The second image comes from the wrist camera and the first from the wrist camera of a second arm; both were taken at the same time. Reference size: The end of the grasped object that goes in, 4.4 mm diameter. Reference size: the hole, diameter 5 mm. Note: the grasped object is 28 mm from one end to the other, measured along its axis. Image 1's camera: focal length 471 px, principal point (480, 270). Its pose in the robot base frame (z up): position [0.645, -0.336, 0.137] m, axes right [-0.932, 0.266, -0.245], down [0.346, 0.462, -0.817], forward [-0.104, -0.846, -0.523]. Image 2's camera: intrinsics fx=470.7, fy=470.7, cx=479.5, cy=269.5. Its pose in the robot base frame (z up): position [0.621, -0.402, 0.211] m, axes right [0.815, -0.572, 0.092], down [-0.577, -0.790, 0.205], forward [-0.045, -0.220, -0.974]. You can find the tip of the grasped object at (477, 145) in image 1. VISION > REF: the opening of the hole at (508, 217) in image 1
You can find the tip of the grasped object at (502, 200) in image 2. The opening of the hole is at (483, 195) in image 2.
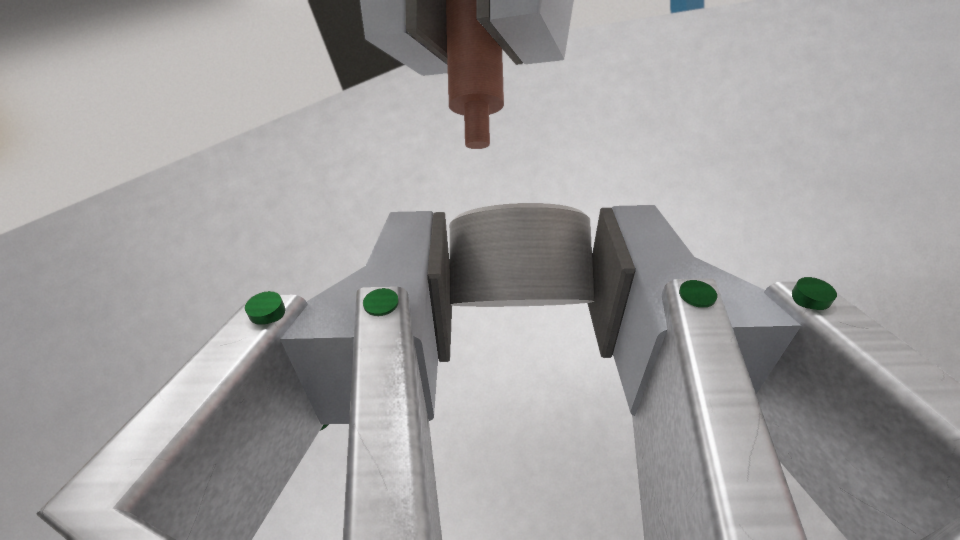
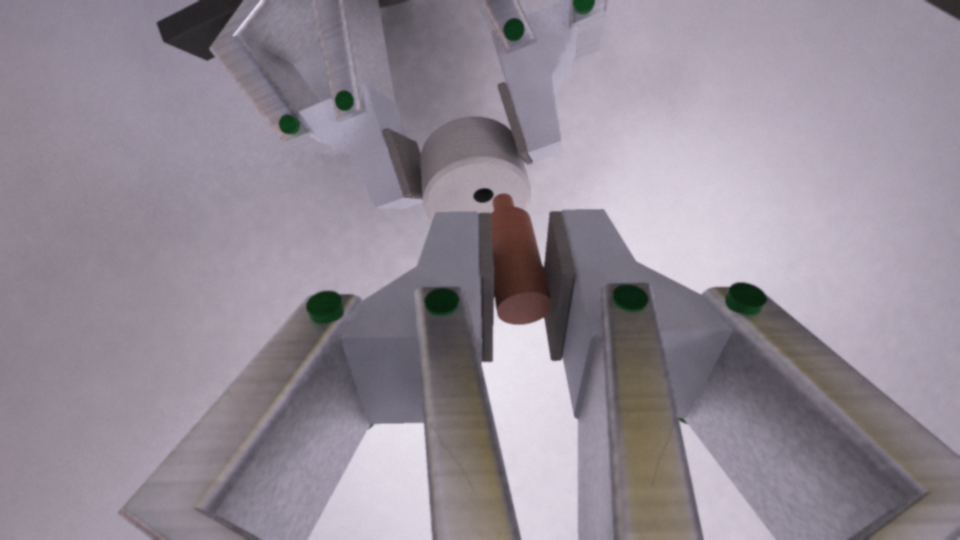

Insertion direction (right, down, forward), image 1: [0.02, 0.99, -0.12]

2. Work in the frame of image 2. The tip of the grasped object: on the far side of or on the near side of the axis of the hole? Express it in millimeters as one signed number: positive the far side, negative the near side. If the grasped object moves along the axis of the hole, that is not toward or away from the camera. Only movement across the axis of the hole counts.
-8.5

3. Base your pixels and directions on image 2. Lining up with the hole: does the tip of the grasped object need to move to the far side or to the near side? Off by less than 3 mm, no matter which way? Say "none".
Far side
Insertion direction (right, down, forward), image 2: [-0.12, -0.80, 0.59]
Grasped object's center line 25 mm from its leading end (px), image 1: (473, 7)
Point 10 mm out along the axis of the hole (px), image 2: (488, 226)
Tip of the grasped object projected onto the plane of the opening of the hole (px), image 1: (478, 208)
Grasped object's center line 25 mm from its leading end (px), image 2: (521, 295)
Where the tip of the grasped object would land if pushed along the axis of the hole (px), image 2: (495, 165)

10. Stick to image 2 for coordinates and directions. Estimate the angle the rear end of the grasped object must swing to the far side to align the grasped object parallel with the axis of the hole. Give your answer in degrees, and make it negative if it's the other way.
+3

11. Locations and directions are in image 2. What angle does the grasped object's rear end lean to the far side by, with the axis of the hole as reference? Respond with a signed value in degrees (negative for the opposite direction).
-3
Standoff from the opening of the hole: 11.2 mm

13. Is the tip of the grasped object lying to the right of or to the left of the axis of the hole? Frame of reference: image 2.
Right

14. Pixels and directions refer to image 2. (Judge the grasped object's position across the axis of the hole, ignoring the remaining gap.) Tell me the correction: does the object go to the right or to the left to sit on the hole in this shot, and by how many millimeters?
To the left, 4.0 millimeters
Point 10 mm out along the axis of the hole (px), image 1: (507, 166)
